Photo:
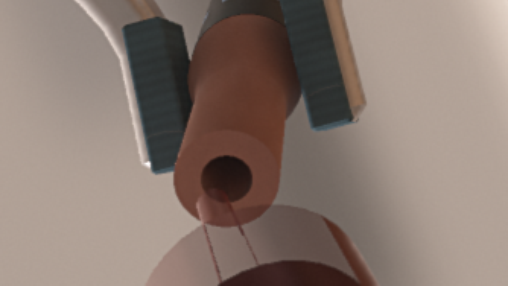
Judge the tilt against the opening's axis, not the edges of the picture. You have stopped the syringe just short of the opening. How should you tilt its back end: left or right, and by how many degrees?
Left, 15°
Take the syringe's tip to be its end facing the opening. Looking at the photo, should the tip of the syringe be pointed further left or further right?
It should be pointed further right.
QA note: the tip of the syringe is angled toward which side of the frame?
Left
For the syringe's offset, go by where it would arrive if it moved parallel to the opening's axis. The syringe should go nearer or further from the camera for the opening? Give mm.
Further, 1 mm.
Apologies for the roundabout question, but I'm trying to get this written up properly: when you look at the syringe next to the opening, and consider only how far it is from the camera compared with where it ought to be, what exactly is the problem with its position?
It's too close to the camera
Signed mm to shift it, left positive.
-1 mm
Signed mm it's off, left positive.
1 mm
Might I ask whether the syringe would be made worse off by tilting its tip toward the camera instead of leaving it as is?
No
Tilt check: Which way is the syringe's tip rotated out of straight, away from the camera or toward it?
The tip is rotated 4° away from the camera.
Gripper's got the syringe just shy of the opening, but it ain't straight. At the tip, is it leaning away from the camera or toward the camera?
Away
